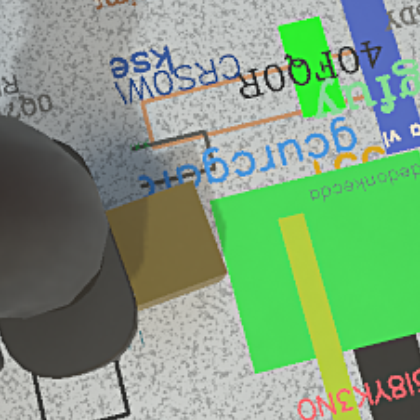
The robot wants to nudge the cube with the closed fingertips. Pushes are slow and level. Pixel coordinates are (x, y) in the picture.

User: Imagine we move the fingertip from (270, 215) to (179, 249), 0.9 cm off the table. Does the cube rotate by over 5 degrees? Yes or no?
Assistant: No
